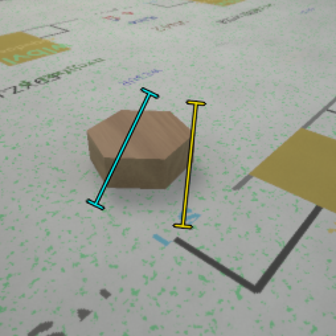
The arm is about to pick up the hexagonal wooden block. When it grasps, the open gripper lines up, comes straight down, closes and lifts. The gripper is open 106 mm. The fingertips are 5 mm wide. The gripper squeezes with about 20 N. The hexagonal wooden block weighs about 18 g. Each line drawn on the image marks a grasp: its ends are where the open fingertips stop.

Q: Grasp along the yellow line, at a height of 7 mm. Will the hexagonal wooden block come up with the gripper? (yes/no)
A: no
